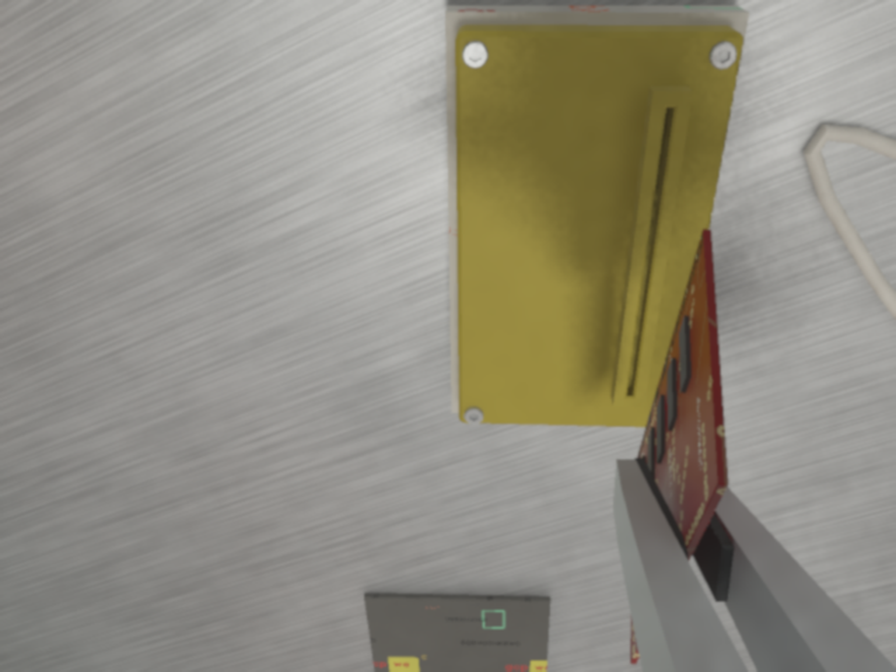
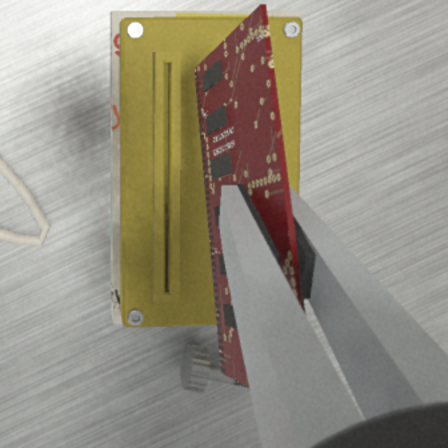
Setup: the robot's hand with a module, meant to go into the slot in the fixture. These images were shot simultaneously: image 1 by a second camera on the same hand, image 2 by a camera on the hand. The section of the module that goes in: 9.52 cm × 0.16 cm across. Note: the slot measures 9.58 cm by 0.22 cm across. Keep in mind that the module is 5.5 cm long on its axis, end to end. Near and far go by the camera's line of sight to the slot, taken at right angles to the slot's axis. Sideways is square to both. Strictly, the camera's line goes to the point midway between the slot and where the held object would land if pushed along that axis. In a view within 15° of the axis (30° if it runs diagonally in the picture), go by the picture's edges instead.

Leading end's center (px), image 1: (664, 373)
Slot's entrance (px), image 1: (648, 268)
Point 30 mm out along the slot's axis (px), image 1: (666, 319)
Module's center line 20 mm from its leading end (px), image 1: (665, 444)
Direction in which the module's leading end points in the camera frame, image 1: [0.16, -0.78, 0.61]
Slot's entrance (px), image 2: (167, 179)
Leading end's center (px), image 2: (208, 210)
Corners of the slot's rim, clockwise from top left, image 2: (165, 67), (170, 67), (170, 288), (164, 288)
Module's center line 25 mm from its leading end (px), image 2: (238, 203)
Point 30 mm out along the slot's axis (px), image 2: (181, 197)
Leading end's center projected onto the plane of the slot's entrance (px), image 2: (178, 175)
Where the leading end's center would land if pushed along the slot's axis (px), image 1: (631, 273)
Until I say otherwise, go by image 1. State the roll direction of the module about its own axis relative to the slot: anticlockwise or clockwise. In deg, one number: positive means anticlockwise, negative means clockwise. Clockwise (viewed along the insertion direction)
0.0
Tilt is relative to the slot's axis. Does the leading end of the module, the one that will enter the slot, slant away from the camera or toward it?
toward
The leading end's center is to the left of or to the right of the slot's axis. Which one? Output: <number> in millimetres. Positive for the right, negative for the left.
-5.0
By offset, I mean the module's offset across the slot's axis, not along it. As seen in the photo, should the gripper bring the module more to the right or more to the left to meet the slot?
It should bring it more to the right.
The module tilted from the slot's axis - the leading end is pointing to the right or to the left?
Right
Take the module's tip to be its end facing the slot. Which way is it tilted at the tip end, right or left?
right
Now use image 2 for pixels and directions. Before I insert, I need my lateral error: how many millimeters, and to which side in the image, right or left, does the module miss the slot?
4.6 mm, right
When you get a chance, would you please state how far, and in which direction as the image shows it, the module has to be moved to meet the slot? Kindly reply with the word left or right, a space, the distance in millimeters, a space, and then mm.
left 4.6 mm
